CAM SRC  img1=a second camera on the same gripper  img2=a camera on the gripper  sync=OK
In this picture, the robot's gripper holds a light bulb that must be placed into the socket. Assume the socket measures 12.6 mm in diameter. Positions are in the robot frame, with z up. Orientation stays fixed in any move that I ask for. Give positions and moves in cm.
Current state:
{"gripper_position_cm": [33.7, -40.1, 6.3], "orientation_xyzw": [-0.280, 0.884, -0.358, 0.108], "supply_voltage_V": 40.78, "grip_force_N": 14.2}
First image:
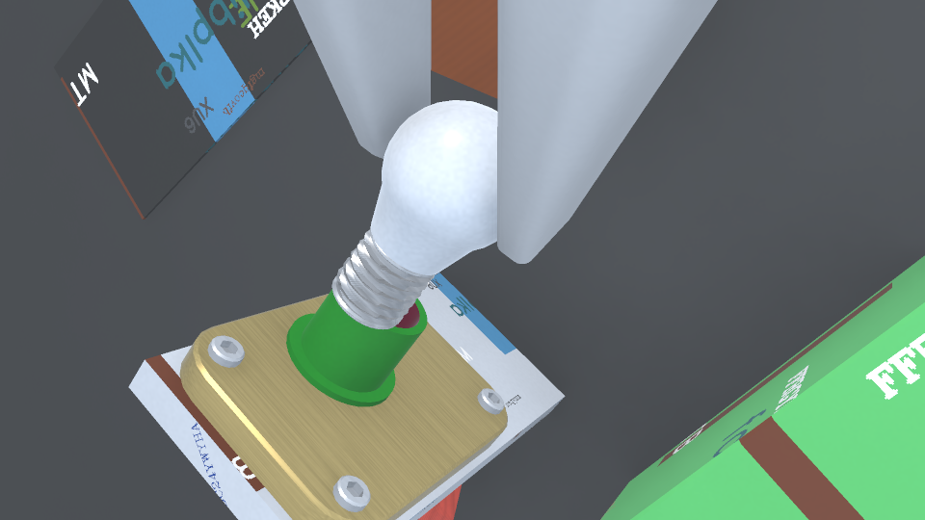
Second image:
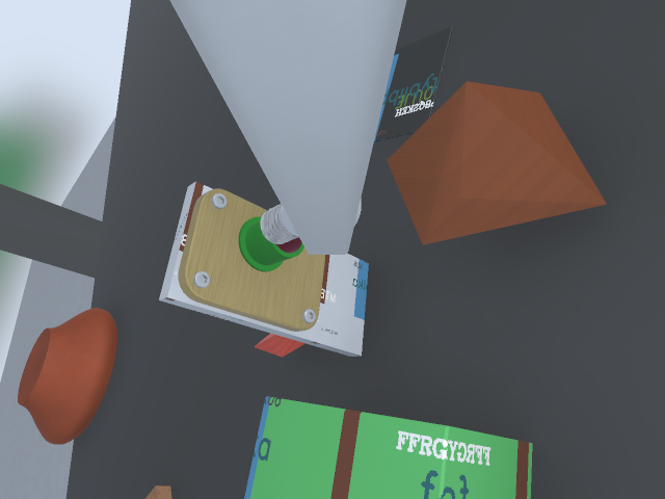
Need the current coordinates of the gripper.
[33.7, -40.1, 6.3]
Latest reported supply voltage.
40.78 V
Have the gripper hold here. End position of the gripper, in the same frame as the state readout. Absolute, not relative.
[33.7, -40.1, 6.3]
